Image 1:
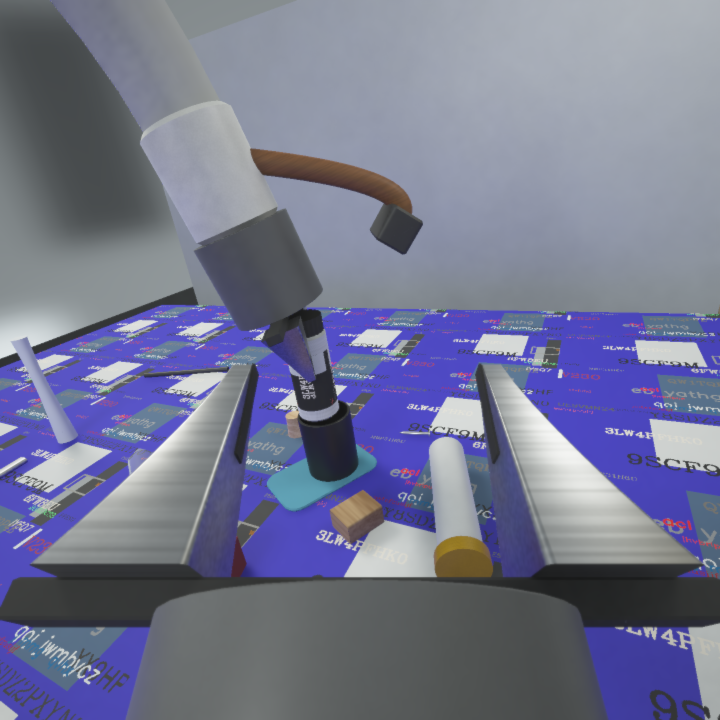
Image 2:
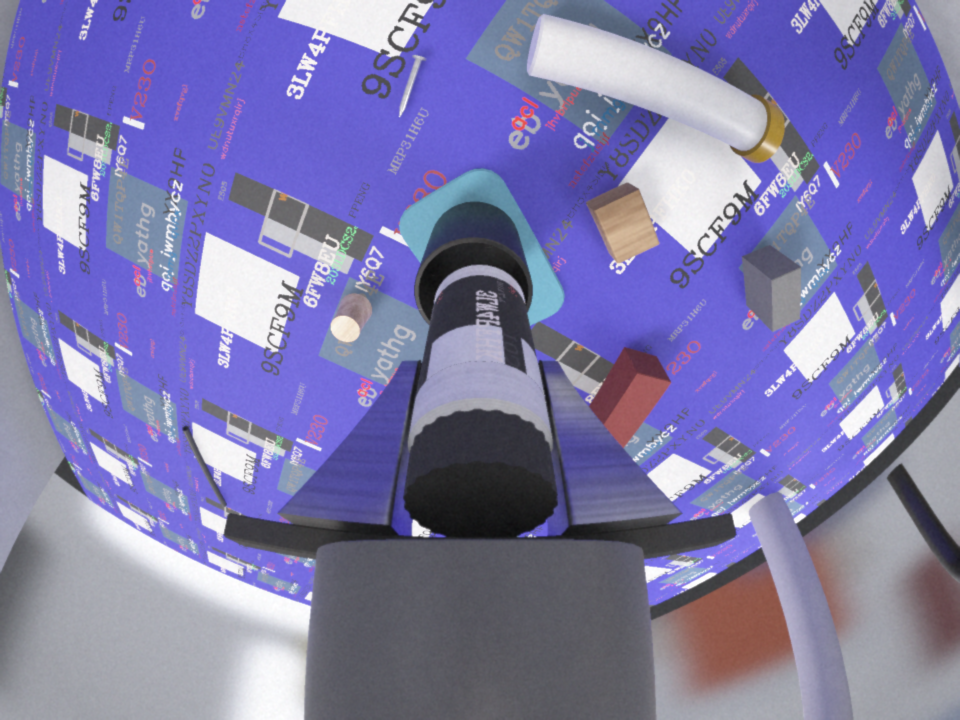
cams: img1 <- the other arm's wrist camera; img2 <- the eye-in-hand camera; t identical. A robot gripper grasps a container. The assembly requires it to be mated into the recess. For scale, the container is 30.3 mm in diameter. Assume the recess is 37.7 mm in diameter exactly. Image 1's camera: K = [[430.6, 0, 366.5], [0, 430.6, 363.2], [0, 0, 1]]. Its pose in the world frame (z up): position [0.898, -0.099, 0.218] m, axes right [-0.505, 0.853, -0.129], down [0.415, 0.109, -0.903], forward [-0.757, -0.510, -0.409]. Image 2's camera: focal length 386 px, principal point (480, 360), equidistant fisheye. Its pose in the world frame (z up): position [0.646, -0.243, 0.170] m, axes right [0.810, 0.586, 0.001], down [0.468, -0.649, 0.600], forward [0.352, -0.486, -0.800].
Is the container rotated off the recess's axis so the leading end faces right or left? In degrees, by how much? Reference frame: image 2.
0°
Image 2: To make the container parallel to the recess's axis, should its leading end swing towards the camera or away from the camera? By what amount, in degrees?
0°
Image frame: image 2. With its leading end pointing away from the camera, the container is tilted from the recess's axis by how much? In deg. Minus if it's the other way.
0
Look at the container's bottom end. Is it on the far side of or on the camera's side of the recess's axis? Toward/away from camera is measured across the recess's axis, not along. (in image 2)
far side
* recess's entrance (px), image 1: (323, 412)
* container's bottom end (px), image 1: (319, 412)
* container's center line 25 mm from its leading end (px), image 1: (313, 383)
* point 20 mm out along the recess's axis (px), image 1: (319, 389)
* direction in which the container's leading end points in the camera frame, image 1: [0.13, 0.90, 0.41]
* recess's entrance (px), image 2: (473, 294)
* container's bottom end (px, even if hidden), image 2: (479, 303)
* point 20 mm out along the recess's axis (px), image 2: (472, 325)
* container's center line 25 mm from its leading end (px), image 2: (479, 345)
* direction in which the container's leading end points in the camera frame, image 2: [0.00, -0.60, 0.80]
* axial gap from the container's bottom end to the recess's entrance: 2 mm
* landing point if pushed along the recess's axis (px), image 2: (479, 301)
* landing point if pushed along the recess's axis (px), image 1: (320, 414)
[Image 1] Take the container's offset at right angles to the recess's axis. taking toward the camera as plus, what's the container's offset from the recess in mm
+2 mm
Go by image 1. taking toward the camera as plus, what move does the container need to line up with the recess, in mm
-2 mm
